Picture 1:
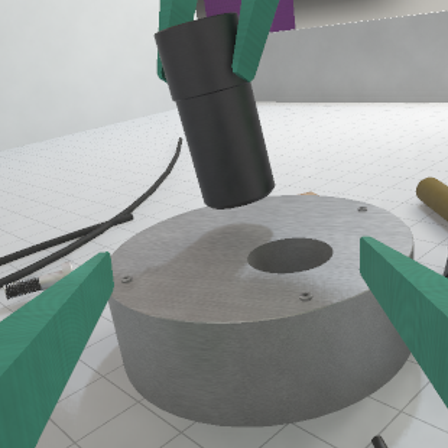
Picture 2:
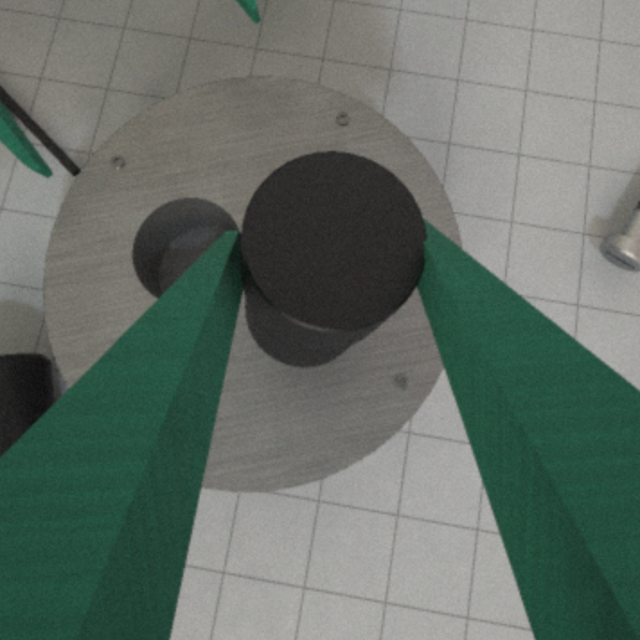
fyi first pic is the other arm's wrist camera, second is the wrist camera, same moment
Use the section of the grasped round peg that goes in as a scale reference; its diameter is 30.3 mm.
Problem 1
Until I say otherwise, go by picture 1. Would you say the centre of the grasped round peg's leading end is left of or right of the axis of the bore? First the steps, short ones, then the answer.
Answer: Bottom at (240, 197), bore at (289, 254)
Gap along the axis ≈ 12.8 mm
Pushed straight in, it lands at (244, 226)
Its miss has a component of 41.2 px left
Scale that way ≈ 2.55 px/mm
Offset = 41.2 / 2.55 = 16.2 mm
So: Left

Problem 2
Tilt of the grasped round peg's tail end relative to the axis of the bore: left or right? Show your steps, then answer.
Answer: Bottom at (240, 197)
50 mm back along its center line: (209, 76)
If it were straight, that would be at (223, 73)
The difference has a component of 15.3 px left
At about 2.61 px/mm, that's 15.3 / 2.61 = 5.9 mm
Its tail end leans asin(5.9 / 50) = 7° that way, so its bottom points right
So: Left

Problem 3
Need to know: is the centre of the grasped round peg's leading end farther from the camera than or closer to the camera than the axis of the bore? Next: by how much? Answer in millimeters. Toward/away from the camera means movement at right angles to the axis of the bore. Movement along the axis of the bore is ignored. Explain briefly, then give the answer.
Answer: Picture 1: bottom at (240, 197), bore at (289, 254)
Picture 2: bottom at (303, 308), bore at (187, 250)
Let g be the gap along the axis, d the offset away from picture 1's camera, and s the offset to the right in picture 1
s ≈ -16.1 mm
In picture 1 it looks 25.3 mm out along the axis: 0.91 g + 0.4 d + 0.02 s = 25.3
In picture 2 it looks -30.8 mm out along the axis: 0.29 g - 0.95 d + 0.1 s = -30.8
Solving: g = 12.9 mm, d = 34.7 mm
So: Farther, 34.7 mm

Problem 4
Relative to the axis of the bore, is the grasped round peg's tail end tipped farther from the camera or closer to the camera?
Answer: Farther
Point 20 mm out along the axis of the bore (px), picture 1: (284, 202)
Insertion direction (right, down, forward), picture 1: [0.13, 0.93, 0.35]
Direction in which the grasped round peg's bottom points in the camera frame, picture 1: [0.24, 0.92, 0.31]
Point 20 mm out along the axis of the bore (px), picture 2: (172, 233)
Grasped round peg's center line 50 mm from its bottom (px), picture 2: (324, 263)
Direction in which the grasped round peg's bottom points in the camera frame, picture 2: [-0.12, 0.30, 0.94]
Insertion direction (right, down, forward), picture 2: [0.00, 0.27, 0.96]
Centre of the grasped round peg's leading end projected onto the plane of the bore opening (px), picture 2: (305, 315)

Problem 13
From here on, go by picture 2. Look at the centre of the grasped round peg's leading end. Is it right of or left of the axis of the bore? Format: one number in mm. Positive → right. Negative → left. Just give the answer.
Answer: 33.4

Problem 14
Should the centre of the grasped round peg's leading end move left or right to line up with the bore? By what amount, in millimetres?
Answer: Left, 33.4 mm
